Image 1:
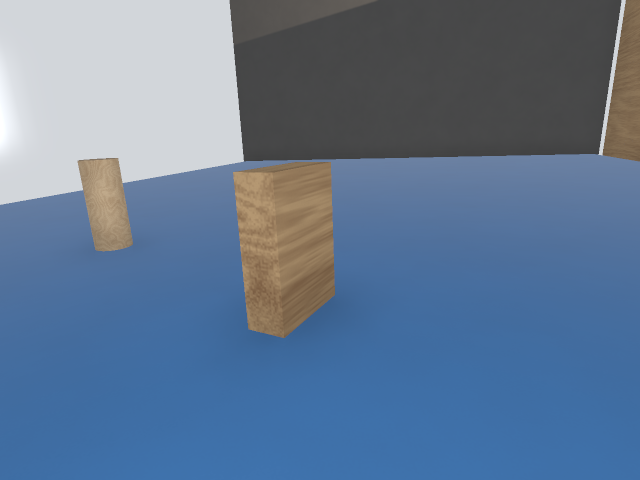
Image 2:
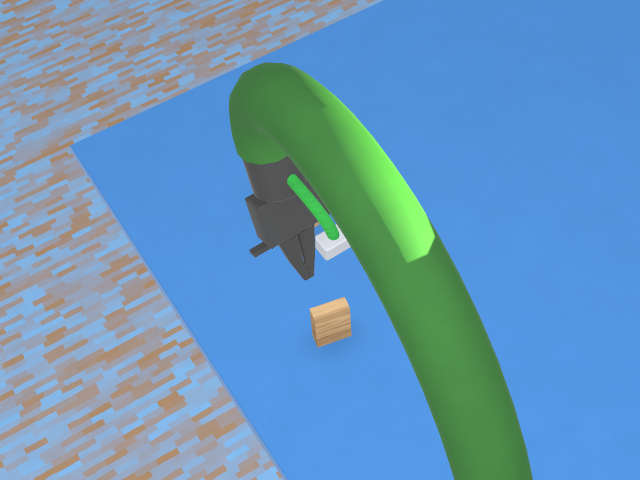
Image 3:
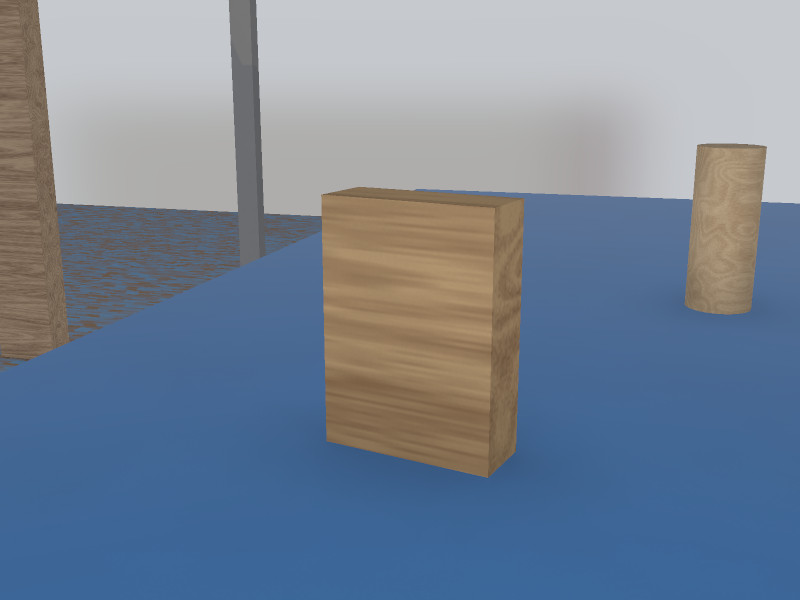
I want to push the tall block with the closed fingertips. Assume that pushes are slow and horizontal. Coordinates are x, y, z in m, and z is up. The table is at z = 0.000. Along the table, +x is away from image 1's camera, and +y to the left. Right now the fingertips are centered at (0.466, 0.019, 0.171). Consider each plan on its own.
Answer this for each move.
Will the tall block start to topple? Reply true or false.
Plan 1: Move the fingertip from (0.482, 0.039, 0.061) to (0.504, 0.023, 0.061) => true
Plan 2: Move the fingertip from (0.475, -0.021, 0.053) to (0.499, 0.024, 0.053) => true
